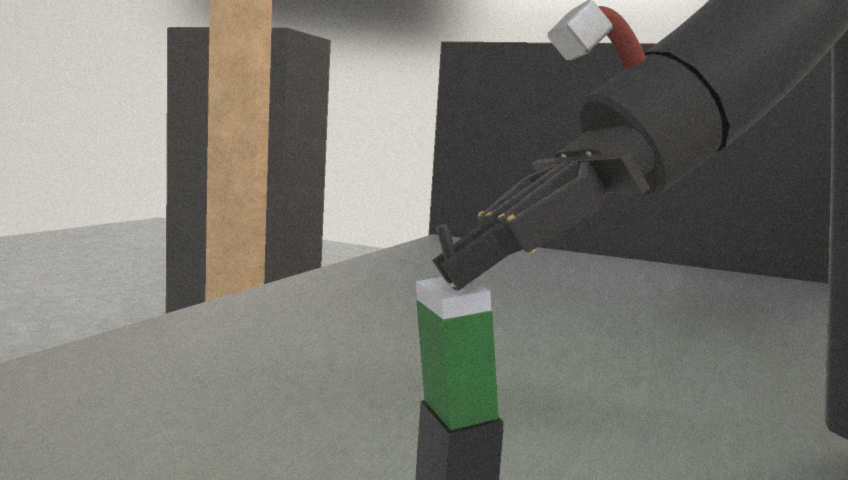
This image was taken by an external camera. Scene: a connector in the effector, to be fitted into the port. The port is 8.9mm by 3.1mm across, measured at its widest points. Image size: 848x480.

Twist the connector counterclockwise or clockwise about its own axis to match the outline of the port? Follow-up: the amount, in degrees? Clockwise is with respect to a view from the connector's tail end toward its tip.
Unclear from this view: somewhere between 11 deg clockwise and 22 deg counterclockwise. A closer look or another angle would help.

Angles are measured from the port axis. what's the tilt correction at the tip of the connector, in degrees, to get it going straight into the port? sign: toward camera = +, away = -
-7°

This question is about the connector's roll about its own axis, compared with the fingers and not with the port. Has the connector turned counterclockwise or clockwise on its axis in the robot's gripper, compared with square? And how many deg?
Hard to tell from this view: somewhere between 17 deg clockwise and 17 deg counterclockwise. A closer look or another angle would help.

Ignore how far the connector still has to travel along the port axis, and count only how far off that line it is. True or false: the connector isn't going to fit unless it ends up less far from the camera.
False

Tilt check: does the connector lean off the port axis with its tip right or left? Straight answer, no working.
Right
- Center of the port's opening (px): [455, 288]
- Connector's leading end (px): [459, 287]
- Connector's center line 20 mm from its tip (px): [450, 255]
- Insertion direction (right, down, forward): [0.08, 0.98, 0.20]
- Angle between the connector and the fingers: 71 deg
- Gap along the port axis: 2.1 mm
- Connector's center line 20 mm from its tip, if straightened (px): [457, 254]
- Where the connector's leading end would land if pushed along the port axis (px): [459, 291]
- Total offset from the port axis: 6.0 mm
